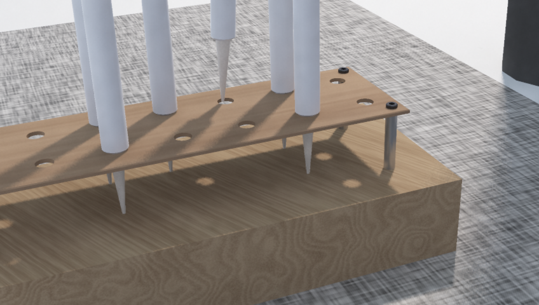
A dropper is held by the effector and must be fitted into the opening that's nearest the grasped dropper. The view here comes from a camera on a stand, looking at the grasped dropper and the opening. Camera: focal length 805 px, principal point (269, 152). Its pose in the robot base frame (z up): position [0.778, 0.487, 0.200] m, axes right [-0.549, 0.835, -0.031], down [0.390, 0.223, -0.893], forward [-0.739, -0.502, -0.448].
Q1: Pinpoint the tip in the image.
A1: (222, 101)
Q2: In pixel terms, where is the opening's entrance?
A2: (225, 101)
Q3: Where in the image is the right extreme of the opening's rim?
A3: (233, 100)
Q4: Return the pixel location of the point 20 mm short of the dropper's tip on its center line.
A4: (223, 57)
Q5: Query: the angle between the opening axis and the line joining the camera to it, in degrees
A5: 67 degrees
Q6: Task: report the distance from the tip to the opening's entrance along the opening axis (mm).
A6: 0 mm
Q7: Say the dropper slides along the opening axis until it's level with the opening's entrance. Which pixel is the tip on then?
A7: (222, 101)
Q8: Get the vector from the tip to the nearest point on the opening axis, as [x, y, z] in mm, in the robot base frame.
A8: [-1.3, 0.5, 0.0]
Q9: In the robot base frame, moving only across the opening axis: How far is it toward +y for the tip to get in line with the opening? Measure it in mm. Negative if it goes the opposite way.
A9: 1
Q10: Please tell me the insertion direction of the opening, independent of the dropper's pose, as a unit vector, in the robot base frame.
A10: [0.00, 0.00, -1.00]
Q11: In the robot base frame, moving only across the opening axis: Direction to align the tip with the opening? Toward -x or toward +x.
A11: -x
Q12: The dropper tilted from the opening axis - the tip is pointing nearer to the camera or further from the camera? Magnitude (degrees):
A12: Nearer, 1 degree
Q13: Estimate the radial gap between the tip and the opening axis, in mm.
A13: 1 mm
